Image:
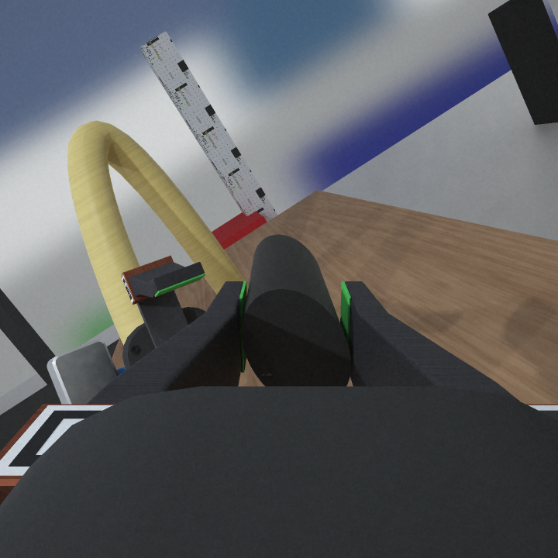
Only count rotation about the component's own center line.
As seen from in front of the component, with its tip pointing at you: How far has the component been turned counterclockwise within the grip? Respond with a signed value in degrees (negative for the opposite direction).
-31
